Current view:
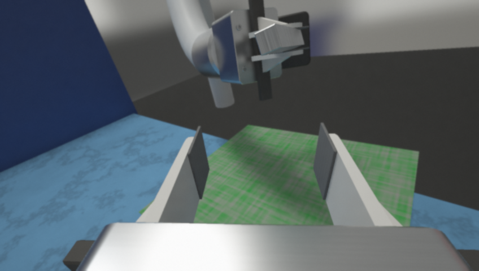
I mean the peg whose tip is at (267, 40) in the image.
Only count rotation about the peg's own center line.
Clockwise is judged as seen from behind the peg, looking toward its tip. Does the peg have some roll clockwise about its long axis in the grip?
yes
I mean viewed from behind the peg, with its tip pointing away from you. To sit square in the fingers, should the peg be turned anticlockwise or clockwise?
anticlockwise
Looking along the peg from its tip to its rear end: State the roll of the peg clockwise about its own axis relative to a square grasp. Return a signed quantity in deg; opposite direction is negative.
-13
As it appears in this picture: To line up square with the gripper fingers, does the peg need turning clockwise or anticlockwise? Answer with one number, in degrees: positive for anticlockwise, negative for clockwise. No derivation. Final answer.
-13
